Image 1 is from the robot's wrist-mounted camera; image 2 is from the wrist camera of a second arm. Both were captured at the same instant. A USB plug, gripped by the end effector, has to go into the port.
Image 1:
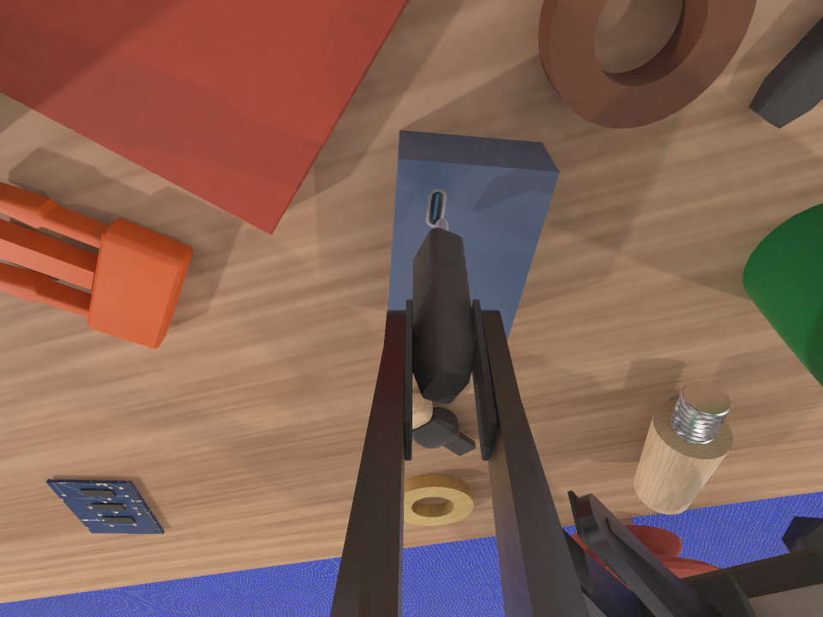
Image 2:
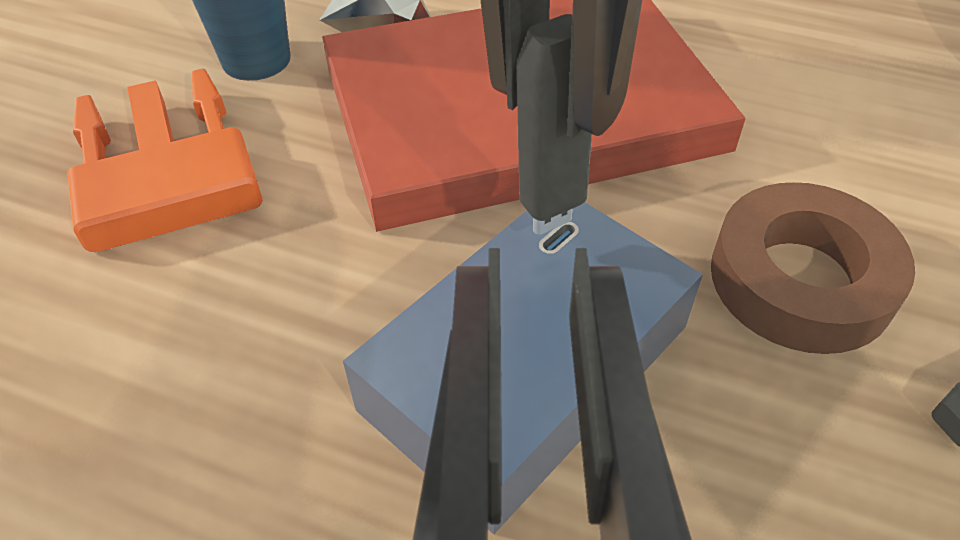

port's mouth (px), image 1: (436, 208)
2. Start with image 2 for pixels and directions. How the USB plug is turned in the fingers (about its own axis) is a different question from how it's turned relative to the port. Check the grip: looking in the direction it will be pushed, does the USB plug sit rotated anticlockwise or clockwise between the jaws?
It sits rotated clockwise between the jaws.
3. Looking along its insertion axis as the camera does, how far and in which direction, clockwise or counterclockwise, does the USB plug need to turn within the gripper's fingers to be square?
It needs to turn 25° counterclockwise in the fingers.
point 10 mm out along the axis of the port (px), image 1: (438, 230)
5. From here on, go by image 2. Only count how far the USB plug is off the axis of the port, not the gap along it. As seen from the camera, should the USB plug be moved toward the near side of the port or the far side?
far
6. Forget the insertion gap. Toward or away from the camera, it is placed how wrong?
Too much toward the camera
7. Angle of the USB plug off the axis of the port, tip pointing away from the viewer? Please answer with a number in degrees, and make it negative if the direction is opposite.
2
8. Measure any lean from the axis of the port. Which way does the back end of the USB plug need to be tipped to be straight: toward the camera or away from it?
The back end needs to be tipped away from the camera.
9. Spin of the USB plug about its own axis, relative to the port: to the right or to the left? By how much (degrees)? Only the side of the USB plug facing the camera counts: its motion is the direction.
left, 20°
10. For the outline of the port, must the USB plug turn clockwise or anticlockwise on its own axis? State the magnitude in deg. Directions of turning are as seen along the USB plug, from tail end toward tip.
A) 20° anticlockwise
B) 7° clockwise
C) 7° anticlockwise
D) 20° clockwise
A
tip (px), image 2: (552, 224)
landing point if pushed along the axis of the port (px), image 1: (435, 218)
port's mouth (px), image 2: (558, 237)
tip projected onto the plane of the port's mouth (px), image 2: (550, 245)
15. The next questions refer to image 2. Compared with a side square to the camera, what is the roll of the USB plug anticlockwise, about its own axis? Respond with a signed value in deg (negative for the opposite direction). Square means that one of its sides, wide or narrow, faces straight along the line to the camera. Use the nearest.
32
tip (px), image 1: (436, 232)
